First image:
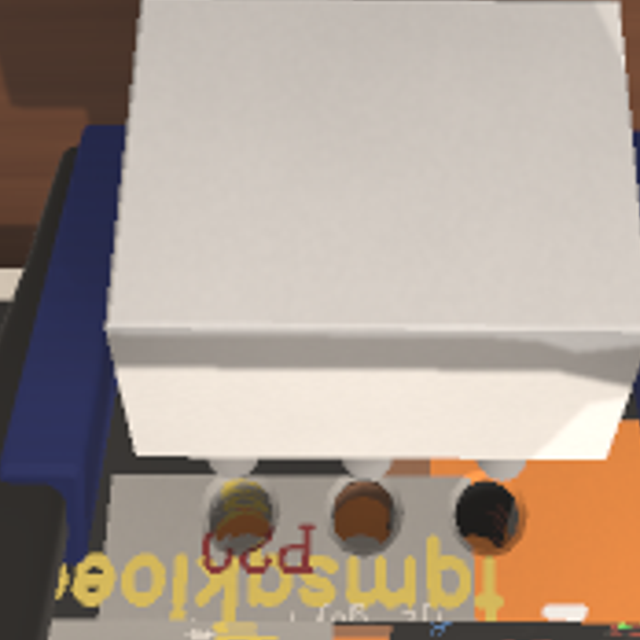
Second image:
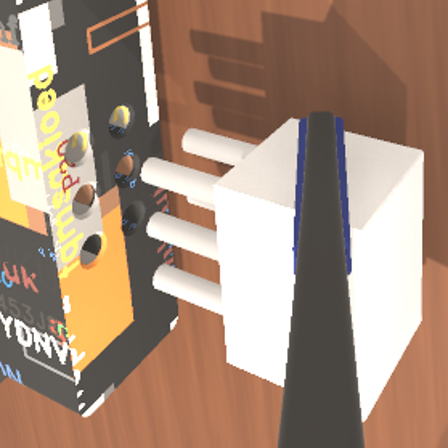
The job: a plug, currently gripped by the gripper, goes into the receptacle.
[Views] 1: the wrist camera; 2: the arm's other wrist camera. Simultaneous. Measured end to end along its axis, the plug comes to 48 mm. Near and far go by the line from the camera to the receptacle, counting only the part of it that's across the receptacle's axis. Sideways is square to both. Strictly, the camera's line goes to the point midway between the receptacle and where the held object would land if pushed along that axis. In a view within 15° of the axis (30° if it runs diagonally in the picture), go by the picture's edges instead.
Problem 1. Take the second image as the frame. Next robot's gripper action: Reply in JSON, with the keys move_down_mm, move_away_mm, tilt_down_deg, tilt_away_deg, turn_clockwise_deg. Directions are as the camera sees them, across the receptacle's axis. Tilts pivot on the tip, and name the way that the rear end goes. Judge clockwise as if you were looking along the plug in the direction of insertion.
{"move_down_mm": 0.1, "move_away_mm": -0.1, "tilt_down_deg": 0, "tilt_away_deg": 0, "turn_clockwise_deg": 0}
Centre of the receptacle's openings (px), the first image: [364, 445]
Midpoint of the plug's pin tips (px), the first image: [368, 381]
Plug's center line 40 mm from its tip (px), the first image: [377, 196]
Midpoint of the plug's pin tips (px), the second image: [175, 207]
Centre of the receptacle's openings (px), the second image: [107, 185]
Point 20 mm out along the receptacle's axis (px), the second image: [183, 210]
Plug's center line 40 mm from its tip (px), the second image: [355, 267]
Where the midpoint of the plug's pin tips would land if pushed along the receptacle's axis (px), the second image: [108, 184]
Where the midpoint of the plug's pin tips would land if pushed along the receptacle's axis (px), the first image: [364, 444]
